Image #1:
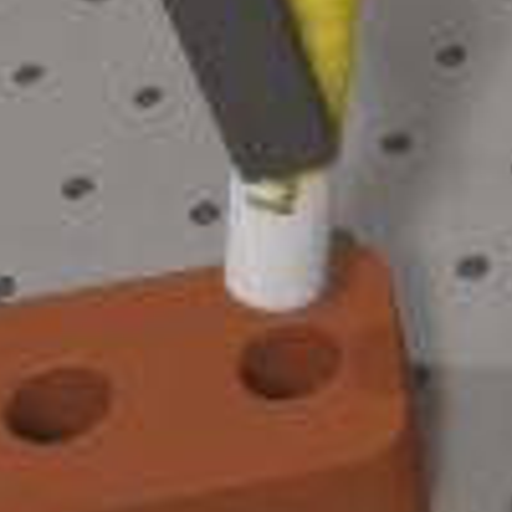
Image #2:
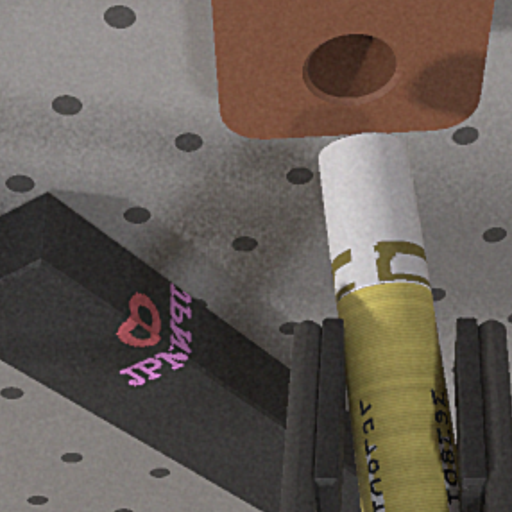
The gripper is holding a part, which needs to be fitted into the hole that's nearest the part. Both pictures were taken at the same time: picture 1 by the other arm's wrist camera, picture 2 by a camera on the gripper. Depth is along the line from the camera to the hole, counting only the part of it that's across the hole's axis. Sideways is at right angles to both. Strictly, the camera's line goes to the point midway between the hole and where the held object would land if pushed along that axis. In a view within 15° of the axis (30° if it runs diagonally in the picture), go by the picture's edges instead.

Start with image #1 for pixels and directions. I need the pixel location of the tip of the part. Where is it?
(275, 278)

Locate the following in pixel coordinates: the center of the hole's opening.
(289, 357)

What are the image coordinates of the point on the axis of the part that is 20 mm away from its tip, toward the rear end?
(289, 132)

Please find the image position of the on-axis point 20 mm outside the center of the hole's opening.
(253, 231)

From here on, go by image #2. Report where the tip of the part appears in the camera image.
(362, 151)

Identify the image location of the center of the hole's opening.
(352, 70)

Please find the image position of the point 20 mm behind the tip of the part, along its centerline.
(386, 314)

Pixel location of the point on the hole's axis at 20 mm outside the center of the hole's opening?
(369, 196)

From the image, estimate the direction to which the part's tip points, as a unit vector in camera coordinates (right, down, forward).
[-0.14, -0.87, 0.47]

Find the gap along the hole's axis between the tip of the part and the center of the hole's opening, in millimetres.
12.5

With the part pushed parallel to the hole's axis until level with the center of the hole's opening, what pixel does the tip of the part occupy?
(353, 75)

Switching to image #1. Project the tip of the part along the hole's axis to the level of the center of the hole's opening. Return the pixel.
(297, 355)

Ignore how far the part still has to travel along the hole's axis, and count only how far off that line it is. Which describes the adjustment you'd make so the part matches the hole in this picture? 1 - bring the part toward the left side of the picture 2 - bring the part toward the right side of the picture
1

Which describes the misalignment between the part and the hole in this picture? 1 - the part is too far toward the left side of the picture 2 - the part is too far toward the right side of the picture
2

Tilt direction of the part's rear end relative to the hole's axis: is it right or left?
Right

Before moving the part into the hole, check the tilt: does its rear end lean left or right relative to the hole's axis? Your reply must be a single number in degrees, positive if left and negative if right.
-15
